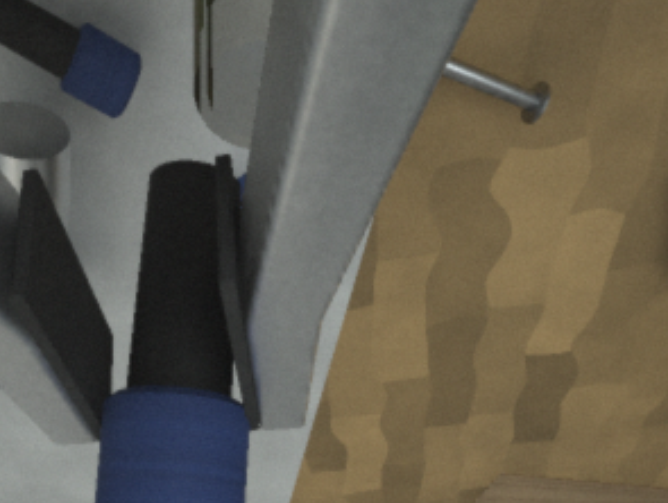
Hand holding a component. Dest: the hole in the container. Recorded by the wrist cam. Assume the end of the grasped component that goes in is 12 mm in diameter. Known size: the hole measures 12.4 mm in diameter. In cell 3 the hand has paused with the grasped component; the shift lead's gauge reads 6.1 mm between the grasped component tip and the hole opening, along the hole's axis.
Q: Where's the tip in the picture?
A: (195, 185)
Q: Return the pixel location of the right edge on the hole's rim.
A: (314, 93)
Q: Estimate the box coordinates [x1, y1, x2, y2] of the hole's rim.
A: [207, 41, 314, 138]
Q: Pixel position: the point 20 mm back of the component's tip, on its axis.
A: (183, 345)
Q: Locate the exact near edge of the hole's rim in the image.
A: (262, 41)
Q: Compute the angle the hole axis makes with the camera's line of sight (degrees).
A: 35
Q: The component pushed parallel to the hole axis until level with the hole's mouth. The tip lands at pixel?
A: (195, 150)
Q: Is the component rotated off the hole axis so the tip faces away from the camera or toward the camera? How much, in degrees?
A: 20 degrees toward
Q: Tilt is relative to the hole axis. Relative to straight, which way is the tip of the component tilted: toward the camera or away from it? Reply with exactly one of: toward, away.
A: toward
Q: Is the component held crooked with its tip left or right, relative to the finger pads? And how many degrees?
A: 7 degrees right
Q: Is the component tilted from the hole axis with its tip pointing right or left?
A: right
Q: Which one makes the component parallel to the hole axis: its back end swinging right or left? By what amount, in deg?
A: 5 degrees right
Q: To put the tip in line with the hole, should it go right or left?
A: right
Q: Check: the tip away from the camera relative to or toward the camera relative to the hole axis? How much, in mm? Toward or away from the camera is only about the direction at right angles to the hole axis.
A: 7.9 mm away
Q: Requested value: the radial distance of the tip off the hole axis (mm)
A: 11.3
